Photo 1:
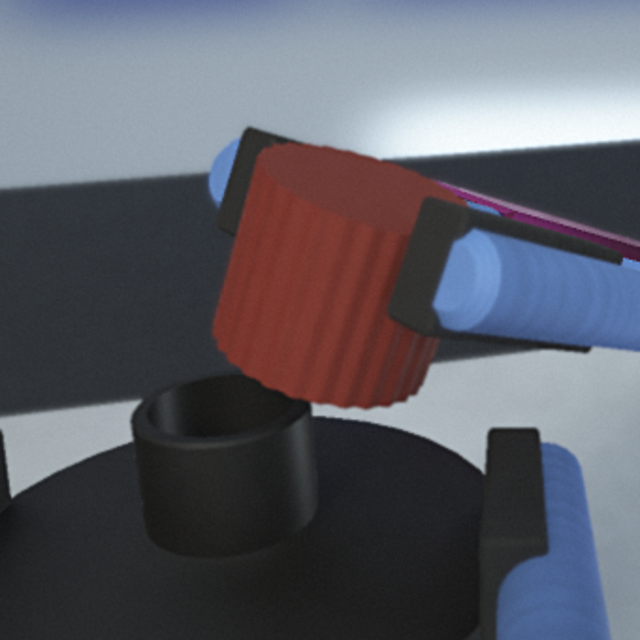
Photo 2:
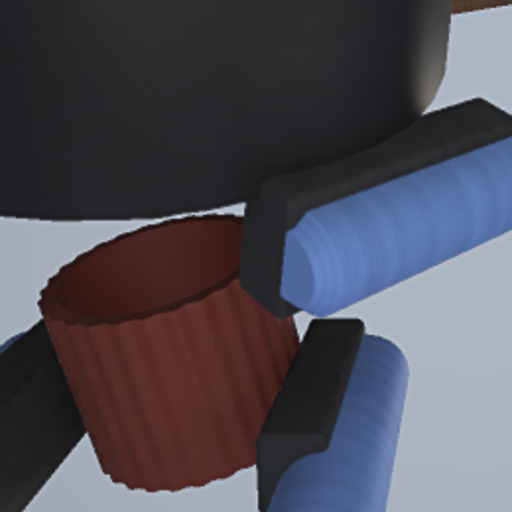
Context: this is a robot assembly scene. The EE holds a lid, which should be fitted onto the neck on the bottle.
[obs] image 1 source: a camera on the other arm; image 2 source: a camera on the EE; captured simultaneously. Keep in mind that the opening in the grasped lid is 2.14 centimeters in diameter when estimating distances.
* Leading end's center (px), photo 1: (322, 349)
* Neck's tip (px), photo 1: (222, 403)
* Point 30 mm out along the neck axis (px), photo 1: (195, 139)
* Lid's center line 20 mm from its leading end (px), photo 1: (370, 193)
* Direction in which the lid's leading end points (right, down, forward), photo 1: [-0.34, 0.88, 0.34]
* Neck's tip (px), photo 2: (148, 170)
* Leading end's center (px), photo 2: (157, 264)
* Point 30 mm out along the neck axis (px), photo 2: (166, 355)
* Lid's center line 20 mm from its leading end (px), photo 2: (206, 413)
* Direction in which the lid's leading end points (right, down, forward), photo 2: [-0.16, -0.91, -0.38]
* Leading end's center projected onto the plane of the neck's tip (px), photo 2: (154, 233)
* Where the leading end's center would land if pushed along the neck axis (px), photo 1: (324, 382)

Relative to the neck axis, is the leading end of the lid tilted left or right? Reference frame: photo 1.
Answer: Left

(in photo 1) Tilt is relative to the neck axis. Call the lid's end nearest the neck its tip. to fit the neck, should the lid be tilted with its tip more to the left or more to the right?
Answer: right

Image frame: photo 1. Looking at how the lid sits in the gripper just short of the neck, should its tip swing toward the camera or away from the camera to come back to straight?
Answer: Its tip should swing 8° toward the camera.

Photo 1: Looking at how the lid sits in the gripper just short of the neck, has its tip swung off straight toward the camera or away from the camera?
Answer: Its tip has swung 8° away from the camera.

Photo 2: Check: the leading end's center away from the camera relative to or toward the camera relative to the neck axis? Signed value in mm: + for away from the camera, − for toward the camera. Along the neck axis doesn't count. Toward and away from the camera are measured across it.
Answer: -11.9

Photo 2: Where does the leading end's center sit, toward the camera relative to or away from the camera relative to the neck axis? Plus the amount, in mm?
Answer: Toward, 11.9 mm
